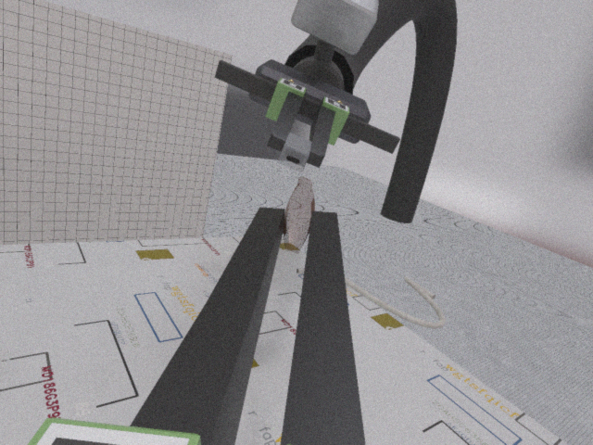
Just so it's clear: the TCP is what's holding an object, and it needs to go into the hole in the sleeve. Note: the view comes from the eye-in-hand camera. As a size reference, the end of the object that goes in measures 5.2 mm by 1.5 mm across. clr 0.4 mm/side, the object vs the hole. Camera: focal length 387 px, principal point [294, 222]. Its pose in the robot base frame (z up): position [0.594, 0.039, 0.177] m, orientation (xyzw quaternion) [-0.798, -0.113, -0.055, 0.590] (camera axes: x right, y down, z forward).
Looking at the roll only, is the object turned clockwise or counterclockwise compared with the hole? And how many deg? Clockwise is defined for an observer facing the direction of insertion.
Clockwise, 1°

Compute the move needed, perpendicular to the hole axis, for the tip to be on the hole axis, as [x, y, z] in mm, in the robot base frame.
[-6.8, 0.1, -2.8]

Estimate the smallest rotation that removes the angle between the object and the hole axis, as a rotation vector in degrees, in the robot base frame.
[-2, 0, 0]

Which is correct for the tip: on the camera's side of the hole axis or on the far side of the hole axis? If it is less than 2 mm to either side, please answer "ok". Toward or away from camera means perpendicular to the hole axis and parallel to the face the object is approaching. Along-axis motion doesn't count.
Camera's side

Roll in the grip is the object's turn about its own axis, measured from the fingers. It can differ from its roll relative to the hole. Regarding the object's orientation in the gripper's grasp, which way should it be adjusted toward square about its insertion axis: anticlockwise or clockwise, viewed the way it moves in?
Anticlockwise

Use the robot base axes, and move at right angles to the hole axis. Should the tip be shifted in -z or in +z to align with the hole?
-z

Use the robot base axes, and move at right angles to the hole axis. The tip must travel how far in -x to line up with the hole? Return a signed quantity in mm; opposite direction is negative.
+7

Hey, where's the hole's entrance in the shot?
[292, 159]

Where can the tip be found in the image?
[305, 179]

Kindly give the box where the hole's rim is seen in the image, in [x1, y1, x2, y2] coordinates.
[286, 155, 299, 164]

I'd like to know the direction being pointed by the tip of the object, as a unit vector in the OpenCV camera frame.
[0.10, -0.49, 0.87]

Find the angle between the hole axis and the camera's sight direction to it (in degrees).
19°

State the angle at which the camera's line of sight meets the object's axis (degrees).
23°

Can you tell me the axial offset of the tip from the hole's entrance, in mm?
26 mm

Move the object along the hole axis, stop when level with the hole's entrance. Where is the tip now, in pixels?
[310, 157]
